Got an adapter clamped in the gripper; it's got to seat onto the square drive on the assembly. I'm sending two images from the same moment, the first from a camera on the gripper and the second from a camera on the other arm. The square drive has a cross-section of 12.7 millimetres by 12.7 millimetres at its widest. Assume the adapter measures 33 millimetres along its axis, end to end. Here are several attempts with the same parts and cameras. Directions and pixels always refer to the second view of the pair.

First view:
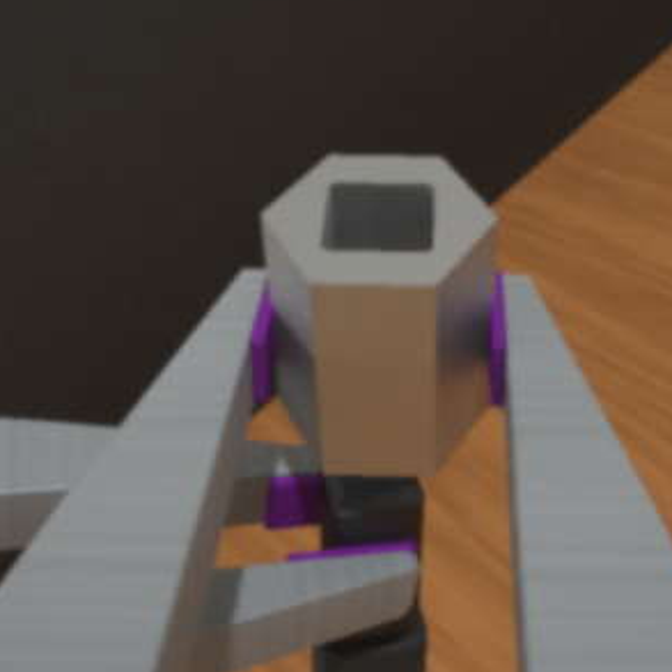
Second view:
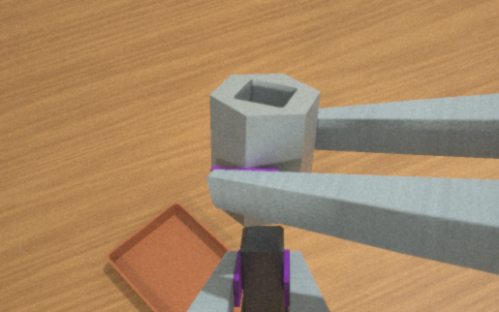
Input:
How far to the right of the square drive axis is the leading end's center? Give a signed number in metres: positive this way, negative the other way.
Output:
0.000

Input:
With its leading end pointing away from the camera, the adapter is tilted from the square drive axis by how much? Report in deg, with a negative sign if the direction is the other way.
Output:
4

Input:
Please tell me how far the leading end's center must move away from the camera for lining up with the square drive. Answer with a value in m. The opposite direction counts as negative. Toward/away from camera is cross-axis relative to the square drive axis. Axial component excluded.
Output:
-0.002

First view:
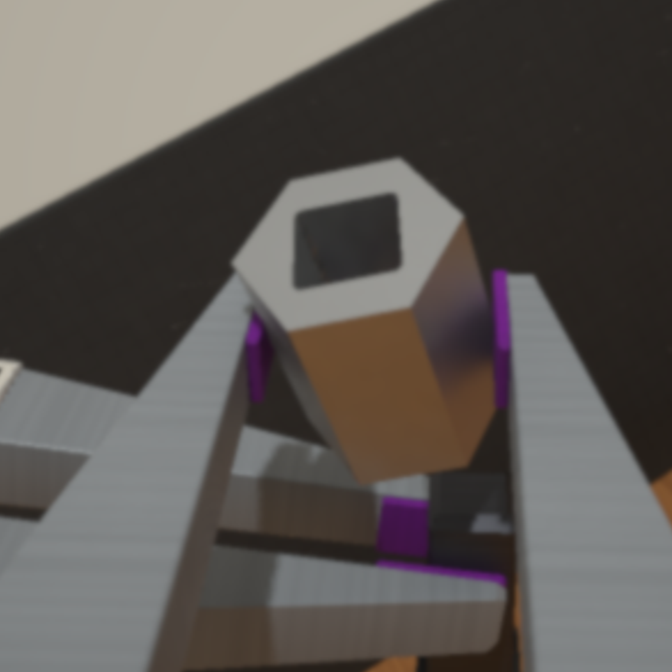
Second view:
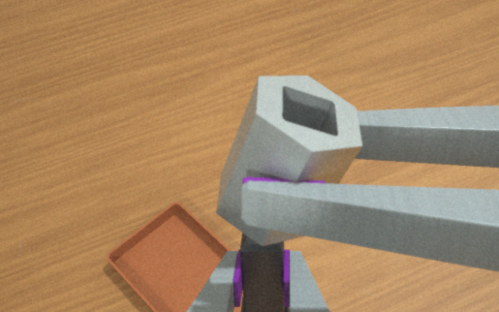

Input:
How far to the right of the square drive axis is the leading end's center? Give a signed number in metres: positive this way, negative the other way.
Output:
0.000

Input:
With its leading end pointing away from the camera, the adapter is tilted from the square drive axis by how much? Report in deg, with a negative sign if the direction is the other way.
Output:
15

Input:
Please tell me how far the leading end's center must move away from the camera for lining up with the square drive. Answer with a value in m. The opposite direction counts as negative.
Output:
0.009

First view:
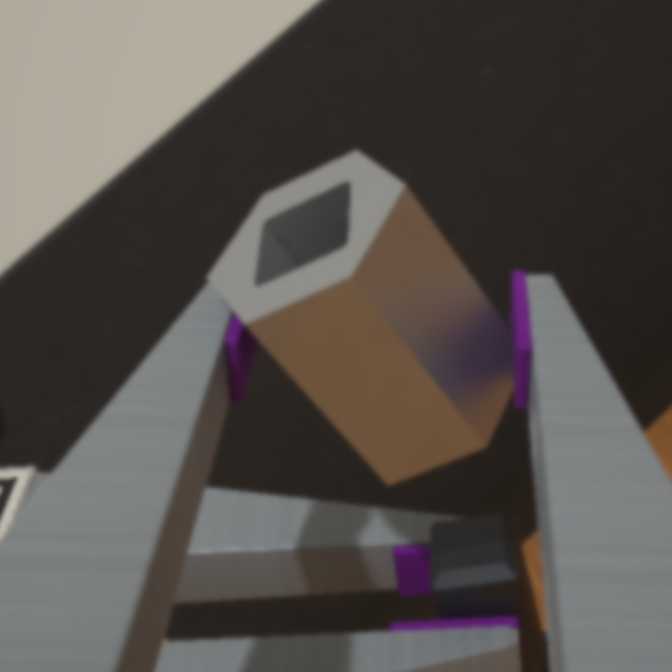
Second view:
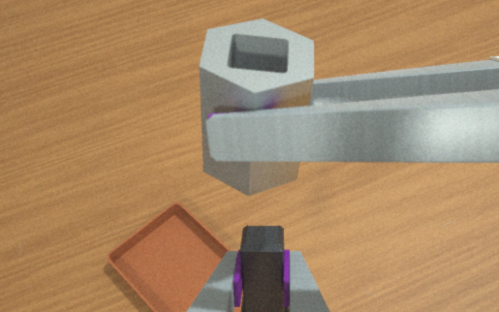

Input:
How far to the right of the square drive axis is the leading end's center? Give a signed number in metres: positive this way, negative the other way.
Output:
-0.002

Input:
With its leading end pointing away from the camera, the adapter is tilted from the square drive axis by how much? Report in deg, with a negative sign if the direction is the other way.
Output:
18

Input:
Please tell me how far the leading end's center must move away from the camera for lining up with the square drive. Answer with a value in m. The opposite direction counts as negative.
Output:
0.000
